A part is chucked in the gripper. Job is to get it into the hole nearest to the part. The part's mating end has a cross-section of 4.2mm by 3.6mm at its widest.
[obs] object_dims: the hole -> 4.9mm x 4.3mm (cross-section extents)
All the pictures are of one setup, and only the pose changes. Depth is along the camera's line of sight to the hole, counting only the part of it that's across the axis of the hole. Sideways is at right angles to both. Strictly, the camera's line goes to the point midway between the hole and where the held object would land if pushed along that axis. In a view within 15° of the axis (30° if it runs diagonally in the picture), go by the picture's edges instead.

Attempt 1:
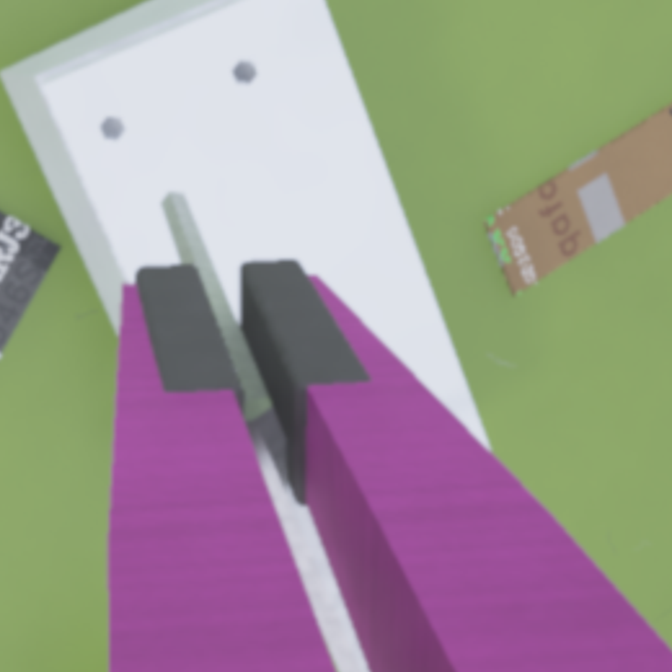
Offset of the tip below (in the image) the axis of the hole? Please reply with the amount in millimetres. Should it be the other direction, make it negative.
-1.6
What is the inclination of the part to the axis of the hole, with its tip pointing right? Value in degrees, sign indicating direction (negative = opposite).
0
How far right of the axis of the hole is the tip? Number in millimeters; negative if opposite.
5.6
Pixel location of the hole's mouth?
(112, 128)
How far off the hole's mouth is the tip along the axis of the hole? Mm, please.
Can't tell exactly when looking along the axis: about 41 to 68 mm. A side view would settle it.

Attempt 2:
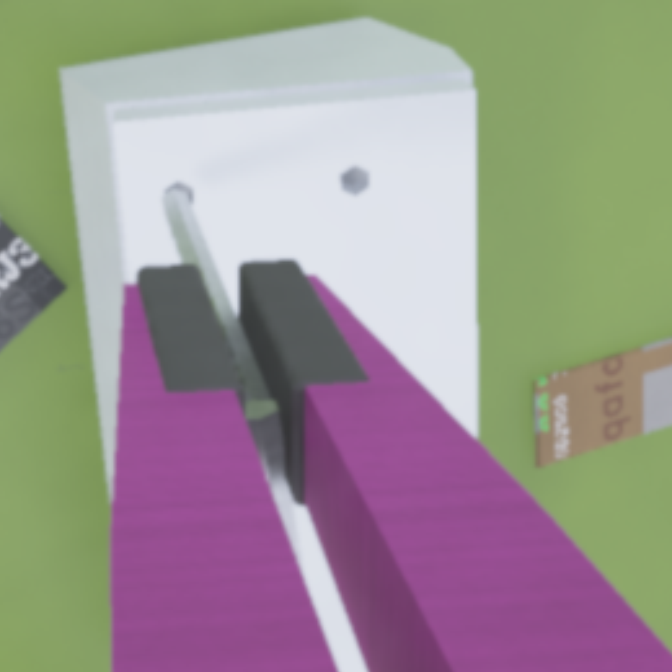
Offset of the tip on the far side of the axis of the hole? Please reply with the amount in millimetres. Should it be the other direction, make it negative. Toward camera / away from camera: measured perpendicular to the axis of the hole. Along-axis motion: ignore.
-2.7
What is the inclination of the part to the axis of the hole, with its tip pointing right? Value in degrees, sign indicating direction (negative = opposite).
-4
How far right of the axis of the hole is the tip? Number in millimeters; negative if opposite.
-0.7
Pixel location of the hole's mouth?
(179, 196)
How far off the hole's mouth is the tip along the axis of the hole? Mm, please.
10.1 mm

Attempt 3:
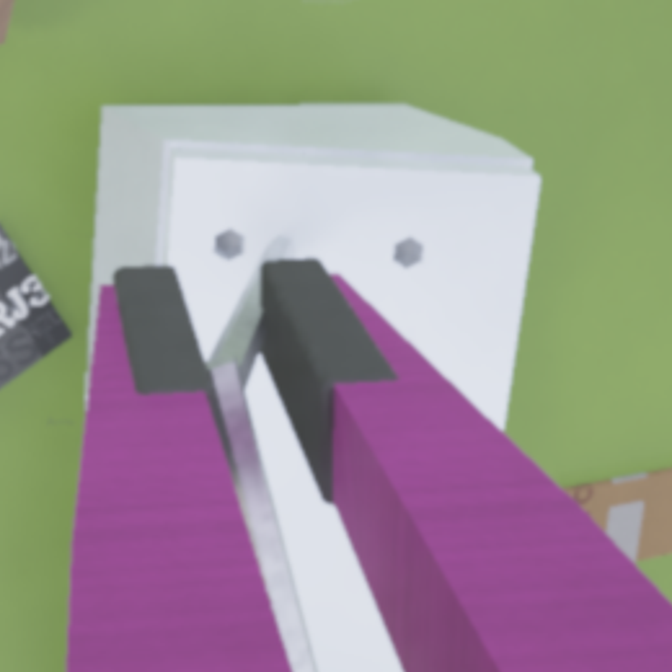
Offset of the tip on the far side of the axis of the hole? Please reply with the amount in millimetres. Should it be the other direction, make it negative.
3.5
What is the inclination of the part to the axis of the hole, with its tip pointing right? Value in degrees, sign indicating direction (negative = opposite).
8
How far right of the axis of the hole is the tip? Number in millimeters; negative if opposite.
6.2
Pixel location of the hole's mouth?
(229, 244)
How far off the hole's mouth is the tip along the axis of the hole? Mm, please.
1.7 mm

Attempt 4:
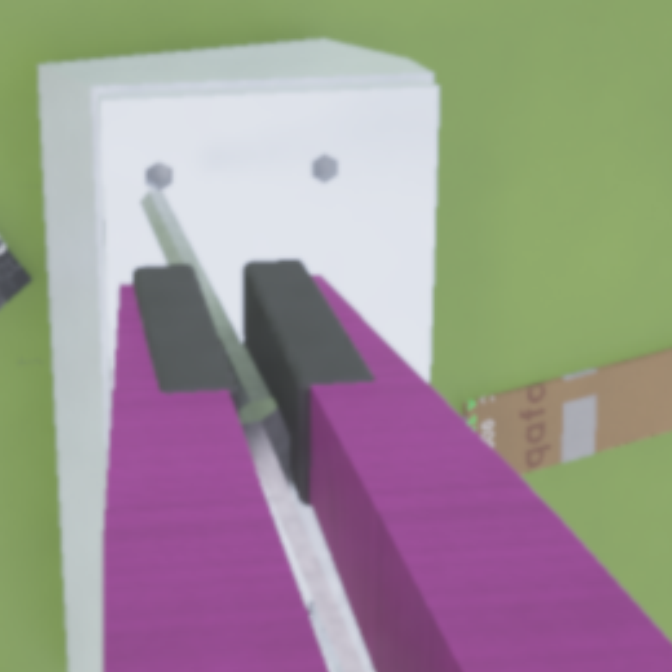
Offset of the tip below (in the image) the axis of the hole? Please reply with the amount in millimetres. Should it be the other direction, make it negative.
-1.3
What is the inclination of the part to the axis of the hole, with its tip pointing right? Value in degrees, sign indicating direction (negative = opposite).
-1
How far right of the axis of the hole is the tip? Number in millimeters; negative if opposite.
-2.8
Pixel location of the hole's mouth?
(159, 176)
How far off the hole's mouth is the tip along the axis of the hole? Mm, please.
Can't tell exactly when looking along the axis: about 4 to 26 mm. A side view would settle it.

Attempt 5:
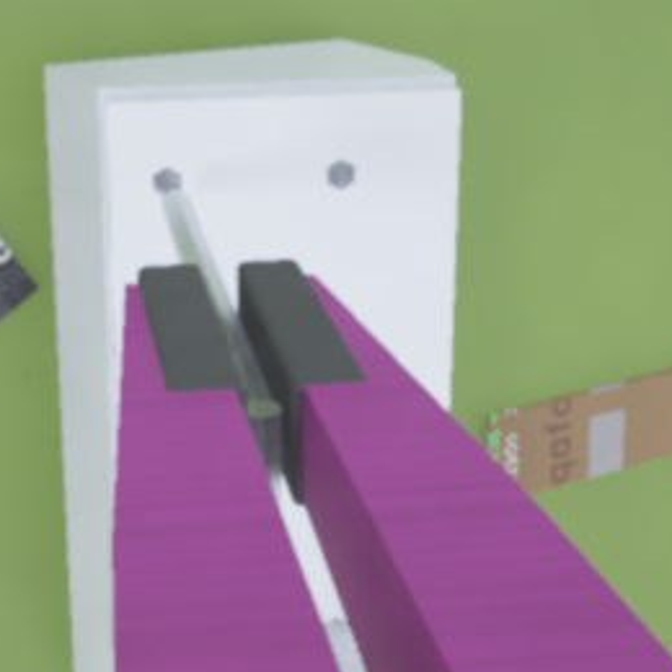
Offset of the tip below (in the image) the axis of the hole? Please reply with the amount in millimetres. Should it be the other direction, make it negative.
0.0
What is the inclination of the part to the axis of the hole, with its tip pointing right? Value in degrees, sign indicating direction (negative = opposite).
0
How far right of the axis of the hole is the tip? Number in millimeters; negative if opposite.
0.0
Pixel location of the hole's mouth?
(167, 182)
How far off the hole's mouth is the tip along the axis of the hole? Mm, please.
Can't tell exactly when looking along the axis: about 0 to 17 mm. A side view would settle it.

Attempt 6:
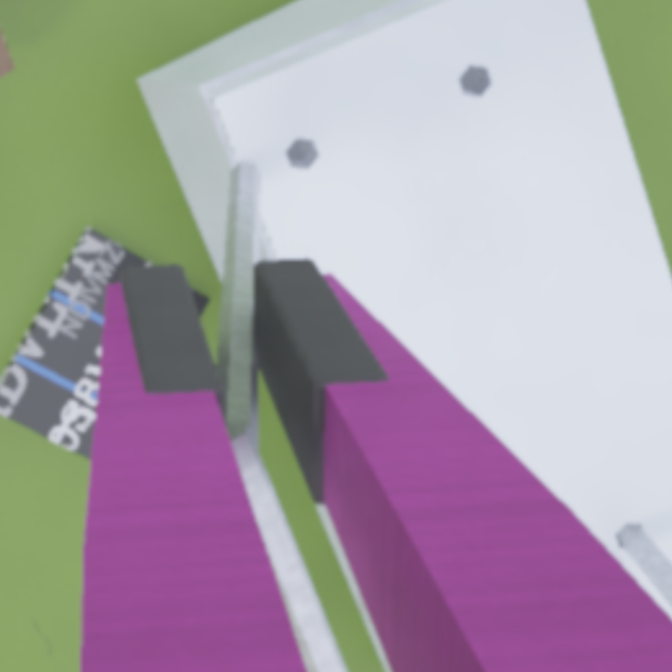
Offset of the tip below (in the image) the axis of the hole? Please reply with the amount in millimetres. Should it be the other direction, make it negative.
2.5
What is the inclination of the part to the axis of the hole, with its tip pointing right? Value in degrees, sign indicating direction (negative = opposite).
9
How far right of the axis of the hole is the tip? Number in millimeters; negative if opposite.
-8.0
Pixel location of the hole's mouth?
(302, 153)
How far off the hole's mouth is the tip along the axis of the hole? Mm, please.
0.4 mm
